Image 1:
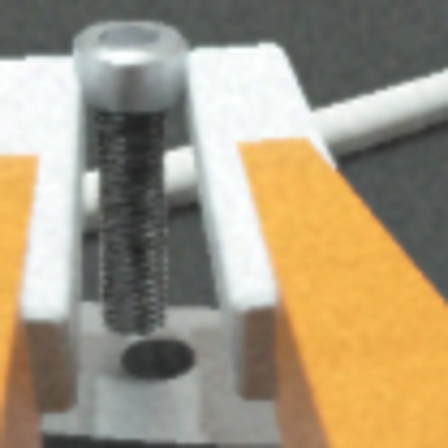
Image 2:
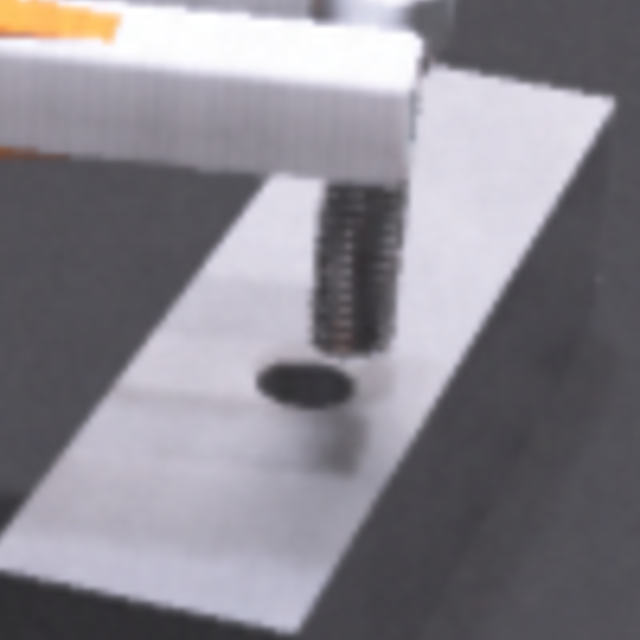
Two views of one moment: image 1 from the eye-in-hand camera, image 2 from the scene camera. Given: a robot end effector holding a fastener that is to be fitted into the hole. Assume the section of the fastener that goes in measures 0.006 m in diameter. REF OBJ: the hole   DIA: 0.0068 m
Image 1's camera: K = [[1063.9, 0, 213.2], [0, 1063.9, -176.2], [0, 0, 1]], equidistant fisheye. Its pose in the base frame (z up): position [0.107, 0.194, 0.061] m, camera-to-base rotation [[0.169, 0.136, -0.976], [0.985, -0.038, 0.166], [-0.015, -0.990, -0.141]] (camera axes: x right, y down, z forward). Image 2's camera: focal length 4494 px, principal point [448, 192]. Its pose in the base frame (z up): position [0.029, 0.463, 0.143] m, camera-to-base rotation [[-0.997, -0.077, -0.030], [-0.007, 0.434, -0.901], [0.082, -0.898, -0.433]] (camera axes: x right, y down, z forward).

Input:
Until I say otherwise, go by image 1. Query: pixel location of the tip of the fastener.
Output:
[133, 322]
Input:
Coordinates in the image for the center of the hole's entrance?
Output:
[158, 358]
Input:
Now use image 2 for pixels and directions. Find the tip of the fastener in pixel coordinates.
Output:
[349, 341]
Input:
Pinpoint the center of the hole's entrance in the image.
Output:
[305, 384]
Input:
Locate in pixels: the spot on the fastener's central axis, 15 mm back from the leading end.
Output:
[369, 140]
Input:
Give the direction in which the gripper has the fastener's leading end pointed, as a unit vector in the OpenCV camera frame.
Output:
[-0.09, 0.88, 0.46]
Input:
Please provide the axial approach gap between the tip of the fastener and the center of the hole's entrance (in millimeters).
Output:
2.5
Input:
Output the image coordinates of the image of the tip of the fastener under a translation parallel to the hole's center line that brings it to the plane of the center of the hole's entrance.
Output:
[347, 374]
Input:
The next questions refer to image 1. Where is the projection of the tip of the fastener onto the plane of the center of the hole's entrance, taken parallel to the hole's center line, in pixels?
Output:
[135, 343]
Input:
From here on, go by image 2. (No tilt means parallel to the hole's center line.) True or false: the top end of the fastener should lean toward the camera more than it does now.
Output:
False
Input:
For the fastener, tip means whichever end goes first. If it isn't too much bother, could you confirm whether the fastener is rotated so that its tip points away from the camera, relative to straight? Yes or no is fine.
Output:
Yes
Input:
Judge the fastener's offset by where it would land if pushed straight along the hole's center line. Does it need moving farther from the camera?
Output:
No.
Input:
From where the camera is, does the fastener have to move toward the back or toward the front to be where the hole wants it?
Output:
front
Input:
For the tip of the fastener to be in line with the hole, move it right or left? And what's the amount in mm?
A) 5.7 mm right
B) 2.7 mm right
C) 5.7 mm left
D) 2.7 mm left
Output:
D
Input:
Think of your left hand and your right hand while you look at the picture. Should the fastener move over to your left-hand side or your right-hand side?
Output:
It should move over to the left-hand side.
